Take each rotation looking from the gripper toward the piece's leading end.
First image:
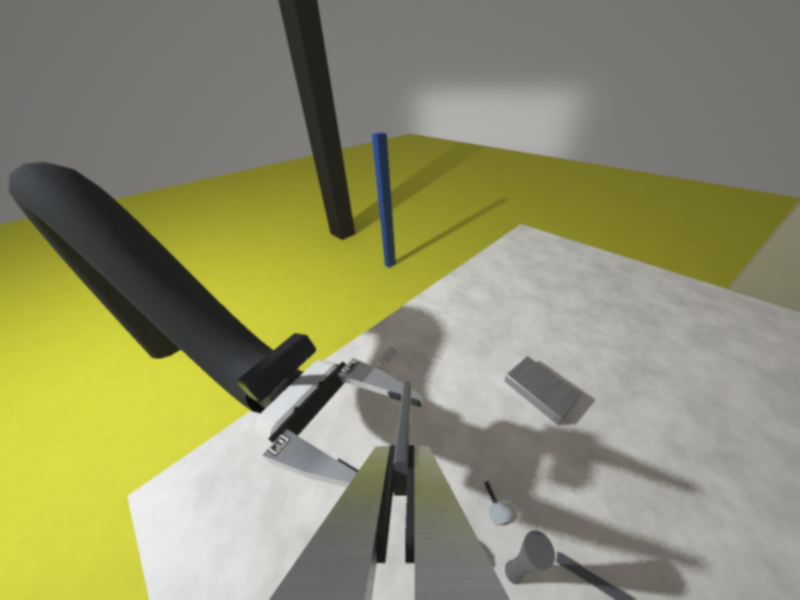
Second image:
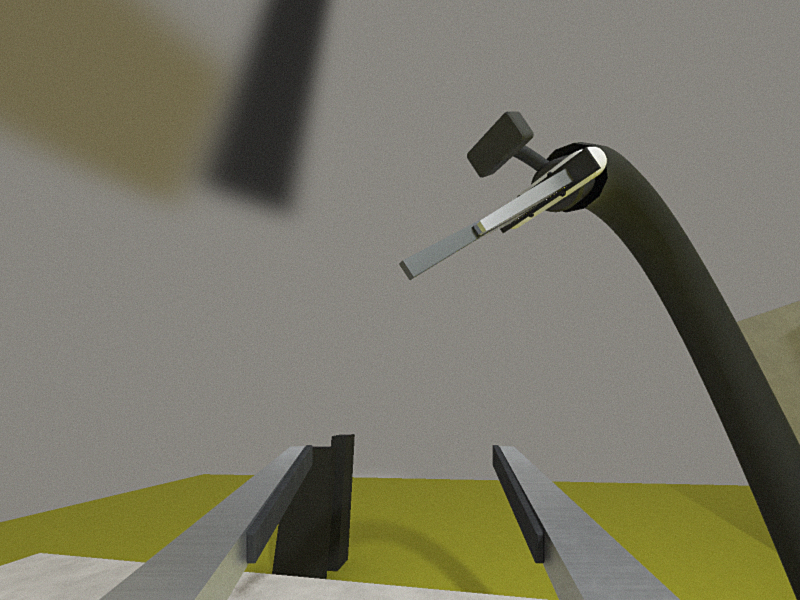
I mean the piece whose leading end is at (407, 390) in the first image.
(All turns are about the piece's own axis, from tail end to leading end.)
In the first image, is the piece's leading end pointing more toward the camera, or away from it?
Away
